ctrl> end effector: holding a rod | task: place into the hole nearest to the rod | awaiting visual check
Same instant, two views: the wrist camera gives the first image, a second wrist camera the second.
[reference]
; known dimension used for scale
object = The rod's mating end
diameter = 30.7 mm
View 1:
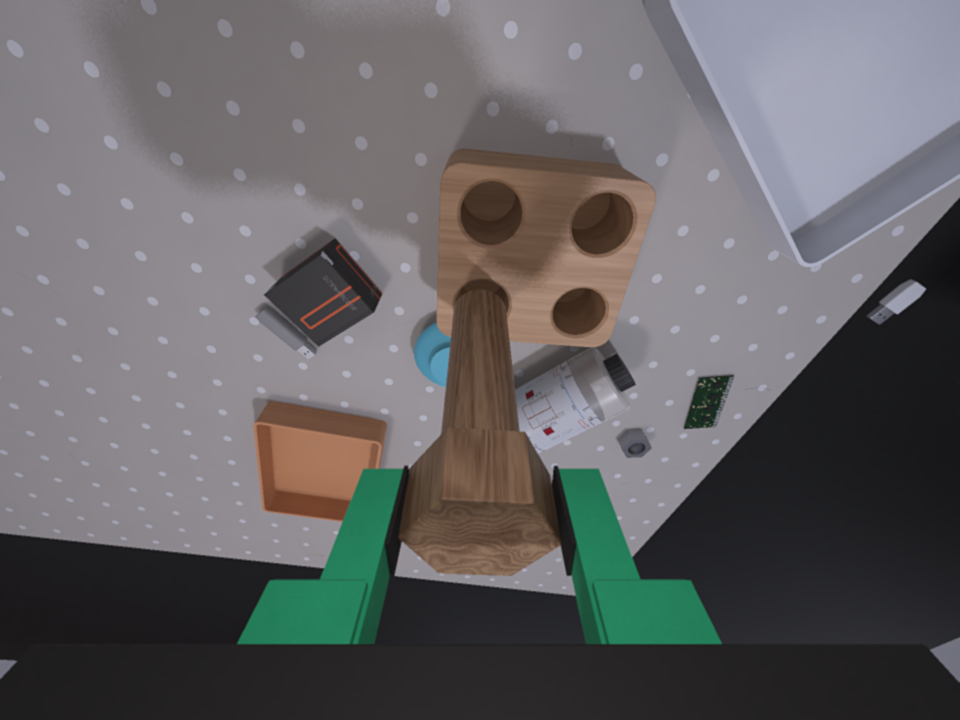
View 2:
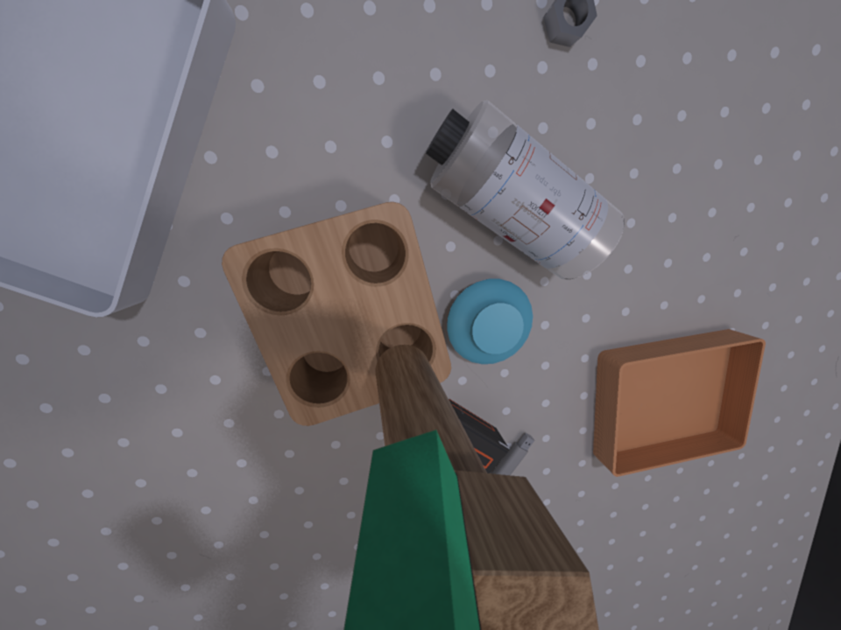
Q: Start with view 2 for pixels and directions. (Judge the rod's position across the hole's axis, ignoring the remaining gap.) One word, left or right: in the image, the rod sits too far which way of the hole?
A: left
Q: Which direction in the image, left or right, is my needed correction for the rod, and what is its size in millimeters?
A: Right, 5.1 mm
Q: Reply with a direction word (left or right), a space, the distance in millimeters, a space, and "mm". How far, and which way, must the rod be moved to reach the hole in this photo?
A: right 5.1 mm
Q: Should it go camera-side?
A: Yes.
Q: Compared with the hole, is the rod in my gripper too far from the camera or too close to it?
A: It's too far from the camera.
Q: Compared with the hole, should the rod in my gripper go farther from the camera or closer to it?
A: It should go closer to the camera.
